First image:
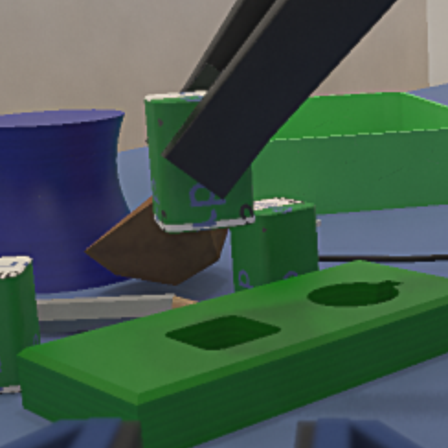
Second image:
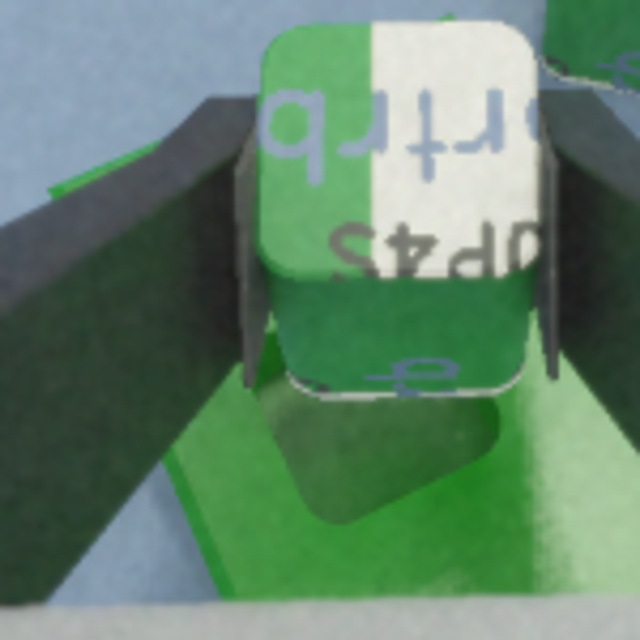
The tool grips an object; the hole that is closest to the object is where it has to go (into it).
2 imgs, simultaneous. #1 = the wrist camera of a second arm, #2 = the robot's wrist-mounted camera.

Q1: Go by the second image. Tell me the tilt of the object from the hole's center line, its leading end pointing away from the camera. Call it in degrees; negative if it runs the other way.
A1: 0
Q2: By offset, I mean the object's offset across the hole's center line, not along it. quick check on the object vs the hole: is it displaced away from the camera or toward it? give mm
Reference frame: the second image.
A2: away from the camera, 1.6 mm
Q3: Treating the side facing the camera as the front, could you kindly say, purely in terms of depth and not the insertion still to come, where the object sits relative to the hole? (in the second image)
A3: Behind it
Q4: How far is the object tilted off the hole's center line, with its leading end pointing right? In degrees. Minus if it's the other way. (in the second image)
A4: 0
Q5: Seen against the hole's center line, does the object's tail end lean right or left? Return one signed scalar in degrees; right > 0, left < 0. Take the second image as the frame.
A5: 0
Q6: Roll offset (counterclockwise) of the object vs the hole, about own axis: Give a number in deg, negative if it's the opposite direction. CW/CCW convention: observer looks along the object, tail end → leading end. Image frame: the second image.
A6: -26
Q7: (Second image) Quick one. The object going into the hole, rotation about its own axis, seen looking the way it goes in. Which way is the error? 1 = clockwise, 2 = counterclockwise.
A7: 1
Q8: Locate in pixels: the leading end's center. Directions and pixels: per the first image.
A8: [204, 221]
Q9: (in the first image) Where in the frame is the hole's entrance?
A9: [223, 332]
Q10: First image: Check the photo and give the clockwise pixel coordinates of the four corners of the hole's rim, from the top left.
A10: [157, 334], [232, 313], [288, 329], [213, 352]
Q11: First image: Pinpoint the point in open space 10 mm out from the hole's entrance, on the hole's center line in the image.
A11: [220, 292]
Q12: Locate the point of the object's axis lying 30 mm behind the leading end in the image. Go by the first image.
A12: [194, 96]
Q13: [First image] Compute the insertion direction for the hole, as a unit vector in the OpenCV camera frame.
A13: [0.04, 0.98, 0.21]
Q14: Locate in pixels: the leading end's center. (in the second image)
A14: [405, 284]
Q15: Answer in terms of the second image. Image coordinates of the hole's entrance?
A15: [372, 393]
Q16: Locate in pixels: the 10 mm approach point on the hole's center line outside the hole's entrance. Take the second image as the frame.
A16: [369, 363]
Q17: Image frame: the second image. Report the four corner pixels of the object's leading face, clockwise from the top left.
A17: [296, 184], [513, 180], [522, 391], [290, 396]
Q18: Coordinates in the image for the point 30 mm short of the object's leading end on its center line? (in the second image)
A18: [398, 143]
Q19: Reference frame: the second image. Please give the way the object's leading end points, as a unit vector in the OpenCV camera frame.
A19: [-0.01, 0.49, 0.87]
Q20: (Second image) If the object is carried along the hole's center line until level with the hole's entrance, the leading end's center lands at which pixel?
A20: [410, 375]
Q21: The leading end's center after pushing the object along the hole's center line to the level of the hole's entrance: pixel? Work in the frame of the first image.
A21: [212, 328]
